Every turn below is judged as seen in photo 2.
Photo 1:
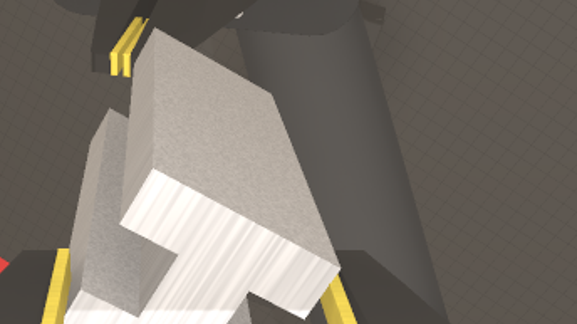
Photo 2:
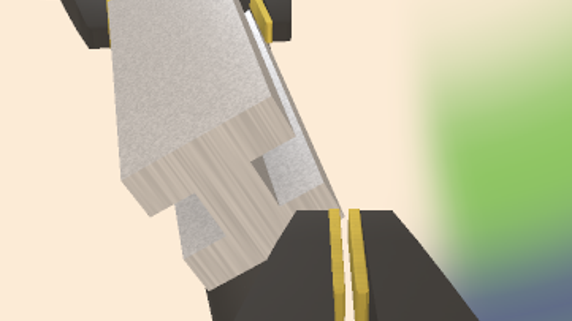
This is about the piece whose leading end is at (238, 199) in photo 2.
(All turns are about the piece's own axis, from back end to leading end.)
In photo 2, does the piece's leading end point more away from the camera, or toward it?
toward

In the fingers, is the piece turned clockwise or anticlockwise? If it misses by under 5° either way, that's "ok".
anticlockwise
